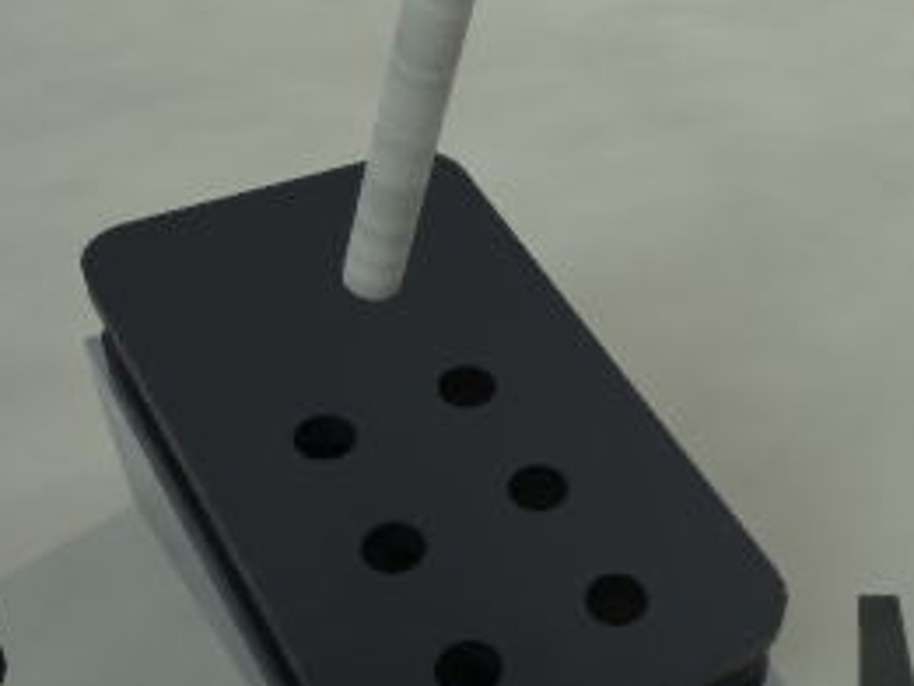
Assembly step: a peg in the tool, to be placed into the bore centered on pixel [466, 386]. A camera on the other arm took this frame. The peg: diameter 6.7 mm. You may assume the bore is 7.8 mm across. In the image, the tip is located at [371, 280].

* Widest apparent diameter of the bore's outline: 59 px
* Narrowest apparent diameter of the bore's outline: 42 px
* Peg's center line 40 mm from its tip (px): [434, 18]
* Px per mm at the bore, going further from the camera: 5.5
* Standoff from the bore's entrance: 22.9 mm
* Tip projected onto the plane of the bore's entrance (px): [379, 405]

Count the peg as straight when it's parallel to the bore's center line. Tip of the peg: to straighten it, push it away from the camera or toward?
Toward

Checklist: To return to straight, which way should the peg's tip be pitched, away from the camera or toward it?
The tip should be pitched 4° toward the camera.

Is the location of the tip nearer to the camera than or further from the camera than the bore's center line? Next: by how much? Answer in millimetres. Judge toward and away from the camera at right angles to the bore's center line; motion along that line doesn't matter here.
Nearer, 3.0 mm

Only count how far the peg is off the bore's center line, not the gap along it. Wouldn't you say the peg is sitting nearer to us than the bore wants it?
Yes
